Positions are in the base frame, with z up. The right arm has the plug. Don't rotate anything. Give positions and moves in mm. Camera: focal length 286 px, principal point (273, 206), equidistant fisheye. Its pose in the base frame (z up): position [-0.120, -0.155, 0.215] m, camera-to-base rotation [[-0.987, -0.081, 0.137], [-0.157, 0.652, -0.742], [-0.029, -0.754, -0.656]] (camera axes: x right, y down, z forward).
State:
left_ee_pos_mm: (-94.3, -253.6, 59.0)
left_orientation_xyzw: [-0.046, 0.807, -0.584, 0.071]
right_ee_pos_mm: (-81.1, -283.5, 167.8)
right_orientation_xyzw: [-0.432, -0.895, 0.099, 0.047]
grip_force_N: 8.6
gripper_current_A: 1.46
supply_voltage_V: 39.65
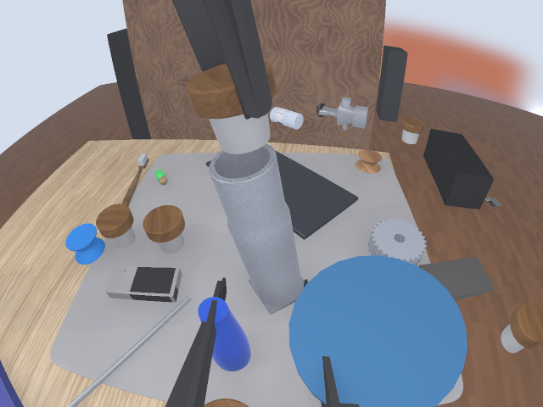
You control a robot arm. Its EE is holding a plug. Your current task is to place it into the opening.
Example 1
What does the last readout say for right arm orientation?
[-0.432, -0.895, 0.099, 0.047]
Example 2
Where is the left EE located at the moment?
(-94.3, -253.6, 59.0)
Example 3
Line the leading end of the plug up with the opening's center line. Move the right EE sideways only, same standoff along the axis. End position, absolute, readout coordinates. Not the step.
(-79.0, -277.0, 166.9)
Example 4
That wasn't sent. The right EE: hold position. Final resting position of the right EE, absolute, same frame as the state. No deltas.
(-81.1, -283.5, 167.8)
